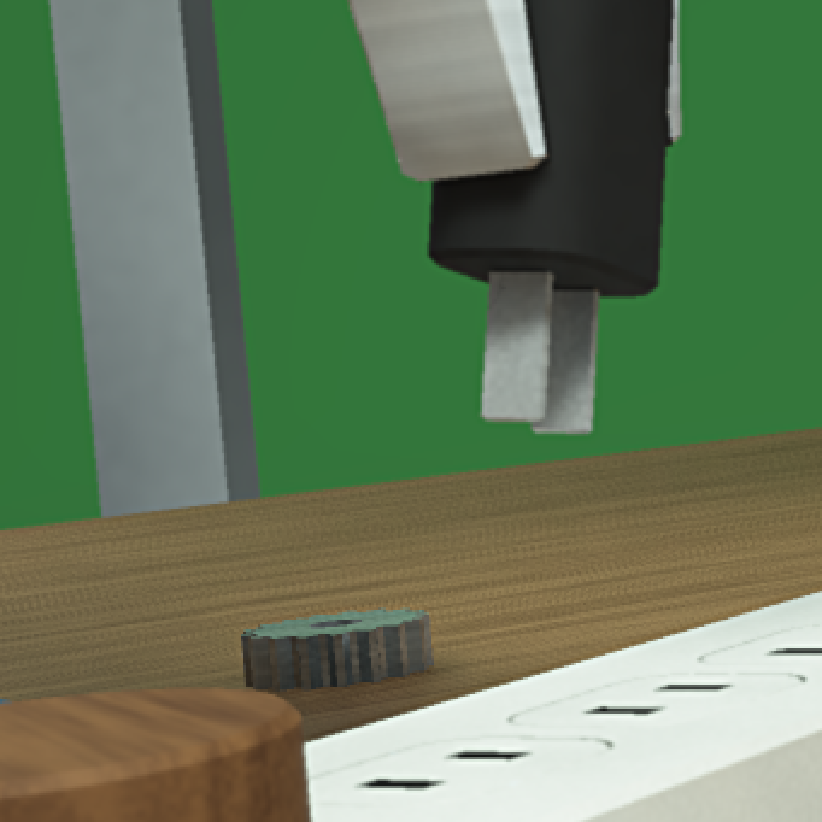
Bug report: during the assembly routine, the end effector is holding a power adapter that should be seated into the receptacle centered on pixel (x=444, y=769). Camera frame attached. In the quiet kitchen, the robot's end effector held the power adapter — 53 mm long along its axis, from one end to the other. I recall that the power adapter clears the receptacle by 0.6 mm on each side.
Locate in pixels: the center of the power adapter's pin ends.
(537, 427)
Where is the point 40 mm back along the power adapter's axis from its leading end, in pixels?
(559, 48)
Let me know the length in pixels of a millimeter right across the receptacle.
11.0
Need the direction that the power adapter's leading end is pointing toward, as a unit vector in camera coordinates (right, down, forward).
[-0.04, 0.99, -0.10]
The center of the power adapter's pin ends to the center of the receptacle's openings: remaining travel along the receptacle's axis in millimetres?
29 mm
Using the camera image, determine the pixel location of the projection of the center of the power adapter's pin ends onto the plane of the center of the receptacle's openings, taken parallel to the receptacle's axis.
(563, 706)
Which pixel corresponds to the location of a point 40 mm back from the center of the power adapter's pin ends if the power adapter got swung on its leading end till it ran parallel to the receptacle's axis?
(501, 40)
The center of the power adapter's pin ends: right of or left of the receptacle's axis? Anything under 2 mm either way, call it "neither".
right
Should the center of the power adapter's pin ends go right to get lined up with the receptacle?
no
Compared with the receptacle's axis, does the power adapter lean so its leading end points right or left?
left
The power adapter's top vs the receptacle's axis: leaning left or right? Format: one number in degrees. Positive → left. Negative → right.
-9
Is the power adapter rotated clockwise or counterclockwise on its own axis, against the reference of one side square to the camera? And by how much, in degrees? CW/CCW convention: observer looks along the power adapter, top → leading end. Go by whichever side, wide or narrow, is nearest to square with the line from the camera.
clockwise, 23°
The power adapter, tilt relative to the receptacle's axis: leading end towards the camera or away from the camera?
towards
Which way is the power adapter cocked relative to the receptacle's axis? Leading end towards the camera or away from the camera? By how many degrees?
towards, 8°
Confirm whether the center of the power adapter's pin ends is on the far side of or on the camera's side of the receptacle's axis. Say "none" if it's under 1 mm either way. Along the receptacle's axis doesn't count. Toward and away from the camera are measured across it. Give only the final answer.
far side
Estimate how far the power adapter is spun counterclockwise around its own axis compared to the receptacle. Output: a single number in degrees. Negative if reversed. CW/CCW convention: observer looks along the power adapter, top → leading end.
14
